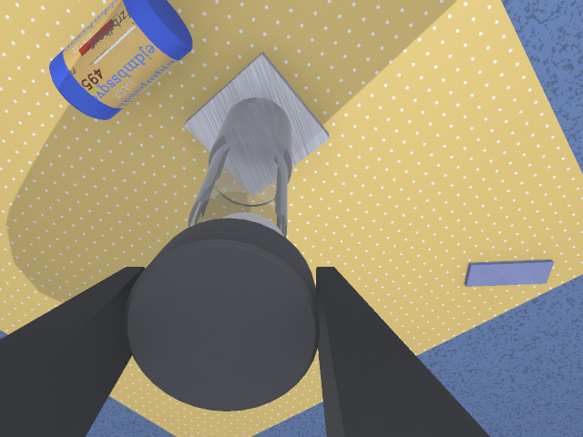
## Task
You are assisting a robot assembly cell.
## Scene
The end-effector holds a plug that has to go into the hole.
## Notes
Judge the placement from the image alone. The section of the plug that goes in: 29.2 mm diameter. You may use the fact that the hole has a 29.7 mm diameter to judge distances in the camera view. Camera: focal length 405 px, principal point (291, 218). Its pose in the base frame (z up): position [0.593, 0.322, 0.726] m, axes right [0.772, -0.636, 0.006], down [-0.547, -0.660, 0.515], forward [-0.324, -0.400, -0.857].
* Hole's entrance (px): (237, 229)
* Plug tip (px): (245, 253)
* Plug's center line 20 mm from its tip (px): (237, 280)
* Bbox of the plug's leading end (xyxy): [203, 212, 288, 291]
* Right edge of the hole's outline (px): (280, 237)
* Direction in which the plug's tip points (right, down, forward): [0.00, -0.29, 0.96]
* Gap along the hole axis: 13.8 mm
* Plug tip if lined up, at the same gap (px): (233, 253)
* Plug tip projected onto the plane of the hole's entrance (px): (249, 229)
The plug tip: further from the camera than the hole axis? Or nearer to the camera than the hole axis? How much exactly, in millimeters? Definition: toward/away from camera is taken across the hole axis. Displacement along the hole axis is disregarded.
Nearer, 0.9 mm
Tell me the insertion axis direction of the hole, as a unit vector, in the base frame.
[0.00, 0.00, -1.00]
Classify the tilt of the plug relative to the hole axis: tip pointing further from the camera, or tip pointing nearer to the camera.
Further
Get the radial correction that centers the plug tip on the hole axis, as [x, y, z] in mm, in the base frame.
[-3.1, 2.4, 0.0]
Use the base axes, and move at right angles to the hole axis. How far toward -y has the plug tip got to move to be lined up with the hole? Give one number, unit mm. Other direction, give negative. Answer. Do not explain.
-2.4
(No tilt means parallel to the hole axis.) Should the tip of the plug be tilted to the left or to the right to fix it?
The tip should be tilted to the left.
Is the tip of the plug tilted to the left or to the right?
The tip is tilted to the right.
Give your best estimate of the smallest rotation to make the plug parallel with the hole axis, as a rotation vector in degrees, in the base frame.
[11, -9, 0]
